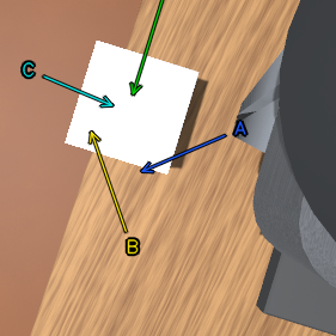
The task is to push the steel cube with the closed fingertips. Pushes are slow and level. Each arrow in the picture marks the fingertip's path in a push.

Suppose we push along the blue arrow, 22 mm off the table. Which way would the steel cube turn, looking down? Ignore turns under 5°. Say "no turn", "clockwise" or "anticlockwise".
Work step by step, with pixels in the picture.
The push goes from [225, 135] to [142, 171].
In the picture, it goes mostly left.
The center of mass is at [129, 110].
The push's line passes below the center of mass.
Pushing left, below the center of mass, turns it clockwise.
Answer: clockwise
